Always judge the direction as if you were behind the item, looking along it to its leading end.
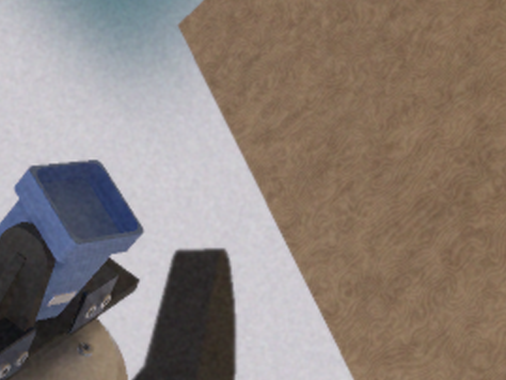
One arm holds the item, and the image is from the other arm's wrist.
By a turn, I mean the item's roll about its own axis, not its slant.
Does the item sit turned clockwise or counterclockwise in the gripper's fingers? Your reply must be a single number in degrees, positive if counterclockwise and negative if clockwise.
17
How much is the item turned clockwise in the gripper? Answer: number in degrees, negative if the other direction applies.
-17
